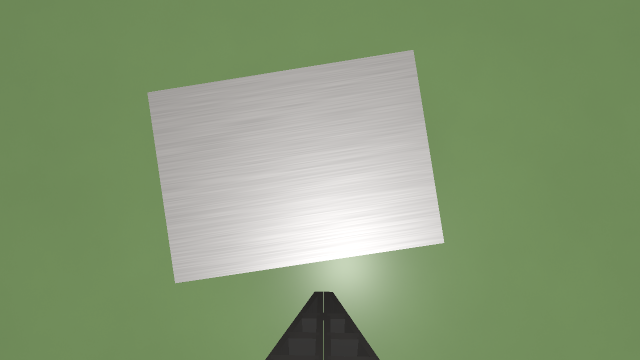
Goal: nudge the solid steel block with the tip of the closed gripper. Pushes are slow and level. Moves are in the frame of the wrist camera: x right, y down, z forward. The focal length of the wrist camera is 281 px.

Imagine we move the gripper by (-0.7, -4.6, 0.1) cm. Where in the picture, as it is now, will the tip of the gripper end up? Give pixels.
(309, 202)

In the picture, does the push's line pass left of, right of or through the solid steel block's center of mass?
Through it

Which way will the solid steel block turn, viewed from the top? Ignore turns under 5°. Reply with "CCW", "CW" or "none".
none
